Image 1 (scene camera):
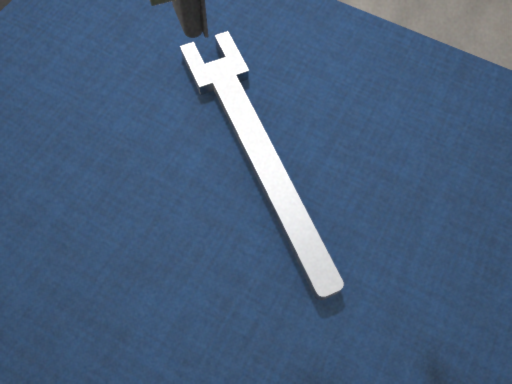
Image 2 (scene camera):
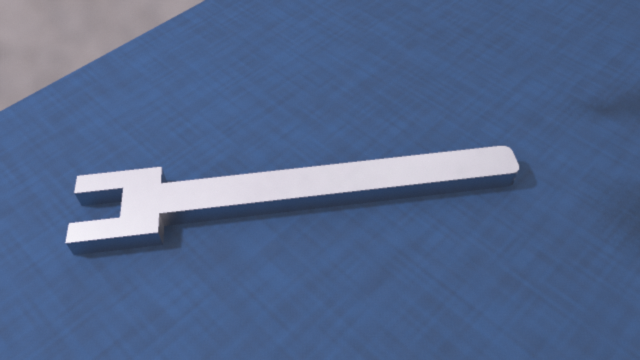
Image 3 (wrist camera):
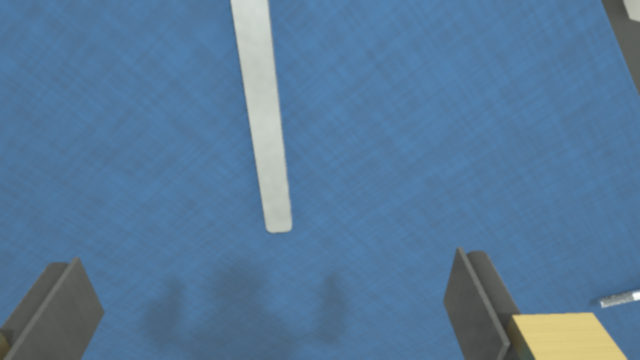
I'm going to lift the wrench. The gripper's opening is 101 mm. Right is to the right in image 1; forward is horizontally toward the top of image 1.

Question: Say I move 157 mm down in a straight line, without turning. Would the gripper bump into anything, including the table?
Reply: Yes
